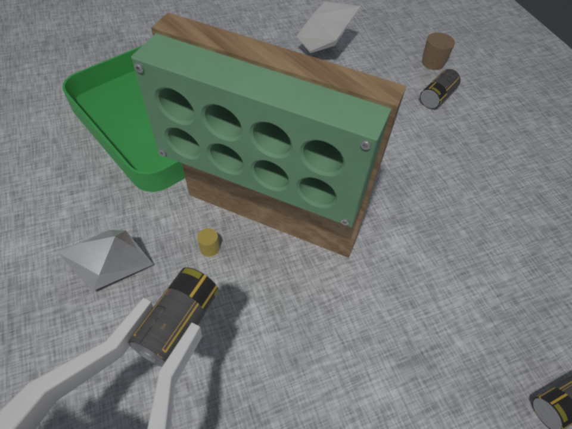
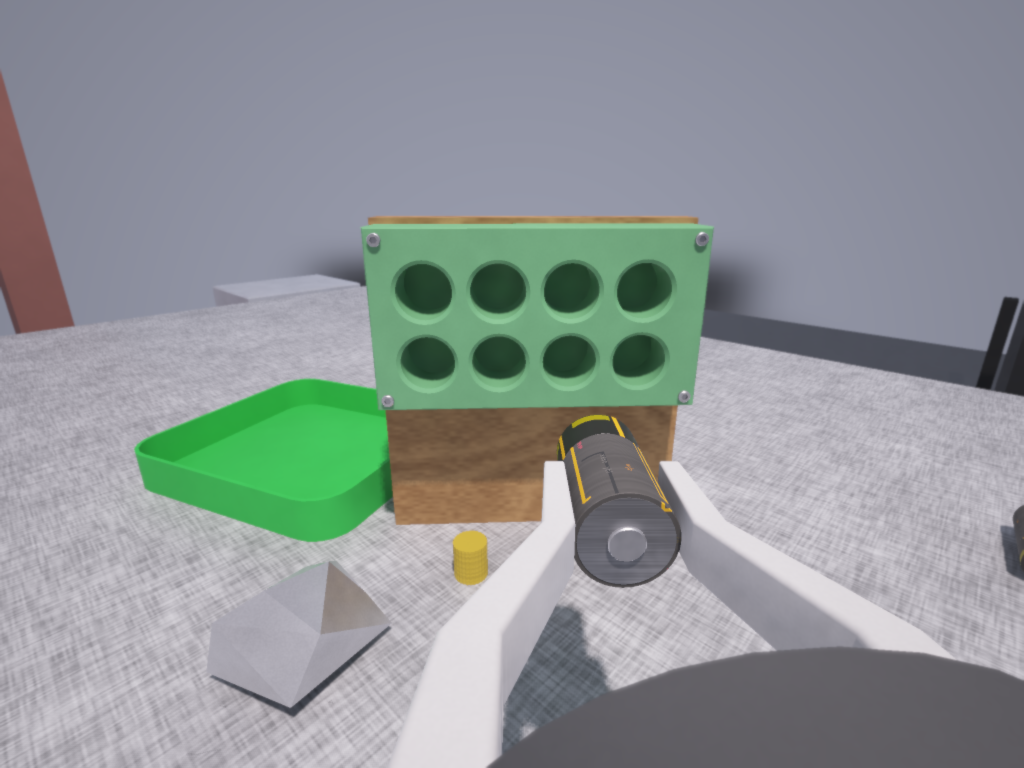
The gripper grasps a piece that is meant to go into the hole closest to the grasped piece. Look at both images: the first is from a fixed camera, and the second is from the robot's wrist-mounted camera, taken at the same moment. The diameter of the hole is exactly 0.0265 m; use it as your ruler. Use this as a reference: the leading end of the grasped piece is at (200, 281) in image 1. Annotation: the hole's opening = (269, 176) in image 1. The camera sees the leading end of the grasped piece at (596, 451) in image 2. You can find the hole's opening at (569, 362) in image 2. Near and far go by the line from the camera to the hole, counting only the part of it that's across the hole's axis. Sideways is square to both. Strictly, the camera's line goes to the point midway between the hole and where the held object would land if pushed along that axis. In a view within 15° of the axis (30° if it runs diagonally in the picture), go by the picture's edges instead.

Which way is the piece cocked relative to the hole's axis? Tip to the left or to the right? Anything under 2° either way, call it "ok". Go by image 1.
Right
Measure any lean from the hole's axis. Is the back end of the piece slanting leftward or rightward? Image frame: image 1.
It slants leftward.
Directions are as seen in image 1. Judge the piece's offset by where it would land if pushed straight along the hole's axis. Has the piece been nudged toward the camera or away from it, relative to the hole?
Away from it
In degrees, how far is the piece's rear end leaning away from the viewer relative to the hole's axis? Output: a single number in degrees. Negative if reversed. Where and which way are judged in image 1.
-2
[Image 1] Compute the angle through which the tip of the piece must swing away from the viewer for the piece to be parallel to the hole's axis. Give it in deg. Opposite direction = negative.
-2
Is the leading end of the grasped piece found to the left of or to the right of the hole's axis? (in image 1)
Left
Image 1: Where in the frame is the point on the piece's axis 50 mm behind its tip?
(148, 355)
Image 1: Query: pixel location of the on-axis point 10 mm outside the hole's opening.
(263, 186)
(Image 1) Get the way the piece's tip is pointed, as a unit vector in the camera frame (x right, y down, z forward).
[0.43, -0.70, 0.56]
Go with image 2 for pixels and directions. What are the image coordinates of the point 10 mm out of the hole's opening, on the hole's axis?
(572, 369)
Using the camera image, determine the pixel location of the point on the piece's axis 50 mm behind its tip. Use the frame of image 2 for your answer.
(626, 542)
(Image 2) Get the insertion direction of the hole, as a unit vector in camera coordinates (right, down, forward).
[-0.04, -0.33, 0.94]
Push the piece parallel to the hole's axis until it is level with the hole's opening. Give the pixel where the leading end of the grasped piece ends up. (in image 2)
(562, 365)
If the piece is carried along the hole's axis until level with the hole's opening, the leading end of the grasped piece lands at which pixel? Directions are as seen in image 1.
(265, 175)
